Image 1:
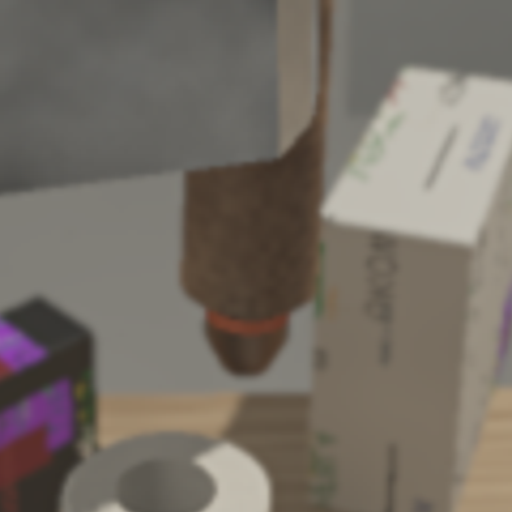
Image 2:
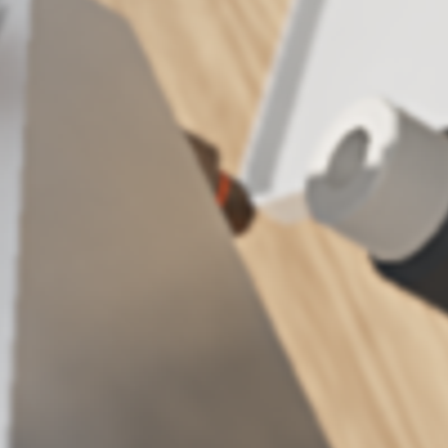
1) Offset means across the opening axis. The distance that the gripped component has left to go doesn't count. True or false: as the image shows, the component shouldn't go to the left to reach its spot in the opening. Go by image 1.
False
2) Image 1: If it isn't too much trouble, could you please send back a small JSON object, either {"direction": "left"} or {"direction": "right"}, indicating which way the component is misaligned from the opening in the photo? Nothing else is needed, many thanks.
{"direction": "right"}
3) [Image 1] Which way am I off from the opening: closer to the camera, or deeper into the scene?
Deeper into the scene.
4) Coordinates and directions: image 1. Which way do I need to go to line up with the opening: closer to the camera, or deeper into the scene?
Closer to the camera.
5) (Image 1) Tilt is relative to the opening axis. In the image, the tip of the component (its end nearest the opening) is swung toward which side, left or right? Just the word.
left
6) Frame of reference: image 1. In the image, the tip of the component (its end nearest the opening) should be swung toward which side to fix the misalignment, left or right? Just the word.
right
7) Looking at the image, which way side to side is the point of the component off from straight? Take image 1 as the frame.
Left
